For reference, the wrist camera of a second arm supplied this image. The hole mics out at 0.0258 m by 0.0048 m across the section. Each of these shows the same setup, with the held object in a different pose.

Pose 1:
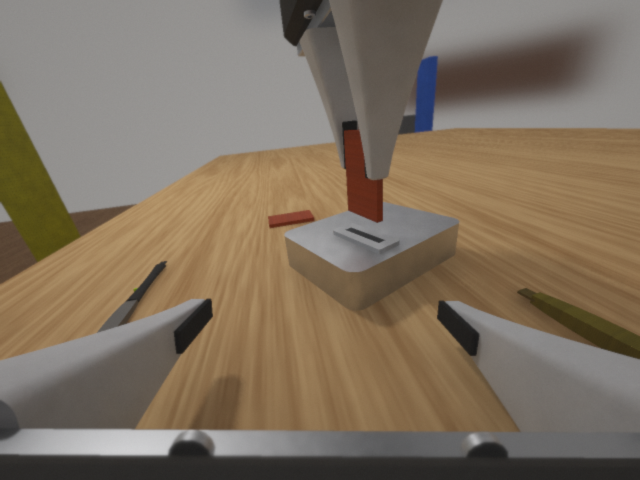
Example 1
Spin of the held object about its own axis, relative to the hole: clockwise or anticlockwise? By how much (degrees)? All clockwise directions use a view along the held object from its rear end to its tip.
7° clockwise
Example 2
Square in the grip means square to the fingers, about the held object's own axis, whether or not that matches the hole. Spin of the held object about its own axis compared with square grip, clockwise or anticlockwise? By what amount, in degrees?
14° anticlockwise
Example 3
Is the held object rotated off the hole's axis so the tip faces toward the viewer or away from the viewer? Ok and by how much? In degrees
0°
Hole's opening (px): [364, 234]
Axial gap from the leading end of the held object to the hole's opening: 12 mm

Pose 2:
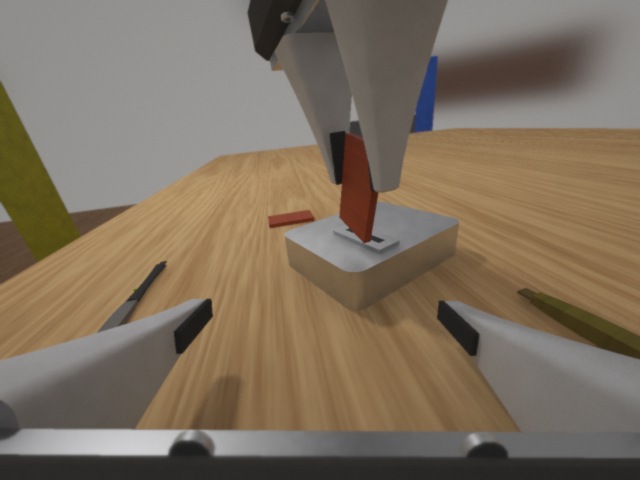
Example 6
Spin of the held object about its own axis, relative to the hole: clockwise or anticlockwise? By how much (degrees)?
13° clockwise
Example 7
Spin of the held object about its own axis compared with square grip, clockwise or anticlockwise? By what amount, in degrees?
1° anticlockwise
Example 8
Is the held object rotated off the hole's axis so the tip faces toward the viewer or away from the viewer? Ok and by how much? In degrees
9° away
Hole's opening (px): [364, 234]
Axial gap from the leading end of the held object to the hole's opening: 10 mm
